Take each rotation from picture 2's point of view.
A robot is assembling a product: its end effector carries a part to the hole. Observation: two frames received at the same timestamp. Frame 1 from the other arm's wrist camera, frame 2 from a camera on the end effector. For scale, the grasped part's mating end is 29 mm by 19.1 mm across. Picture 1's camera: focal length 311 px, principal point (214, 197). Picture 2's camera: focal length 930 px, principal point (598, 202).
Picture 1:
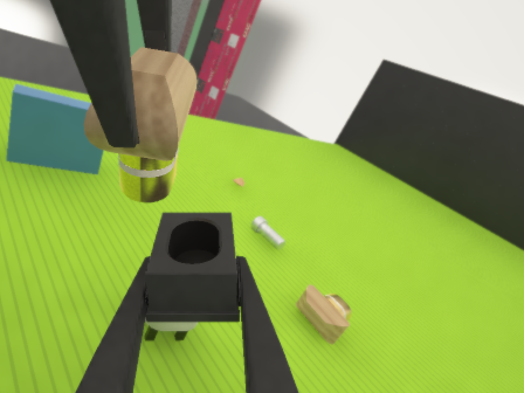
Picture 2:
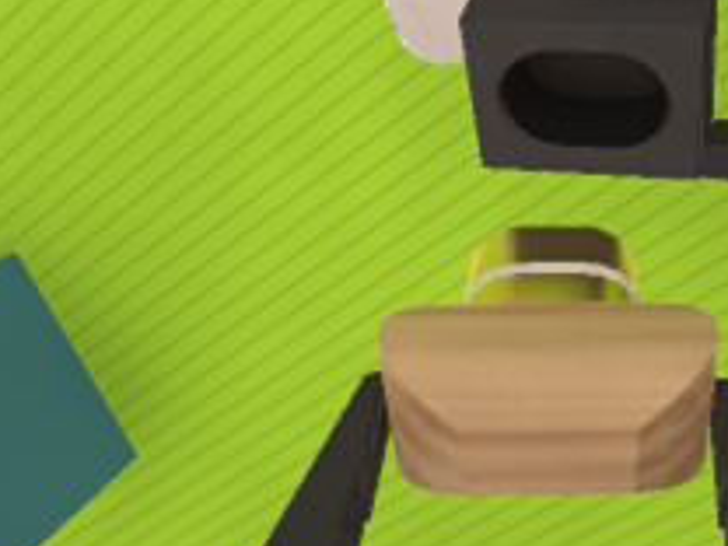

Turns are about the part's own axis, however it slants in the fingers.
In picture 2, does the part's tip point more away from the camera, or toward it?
away
